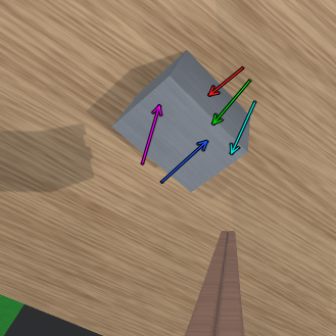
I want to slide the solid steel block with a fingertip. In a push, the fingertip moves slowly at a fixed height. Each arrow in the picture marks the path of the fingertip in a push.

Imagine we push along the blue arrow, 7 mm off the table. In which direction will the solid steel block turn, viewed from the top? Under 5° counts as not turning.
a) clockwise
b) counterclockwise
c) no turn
b
